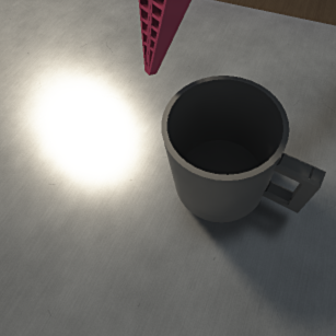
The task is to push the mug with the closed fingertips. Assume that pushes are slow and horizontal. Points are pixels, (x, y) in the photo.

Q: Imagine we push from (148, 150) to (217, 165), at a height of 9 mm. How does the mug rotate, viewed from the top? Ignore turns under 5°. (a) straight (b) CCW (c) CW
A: c
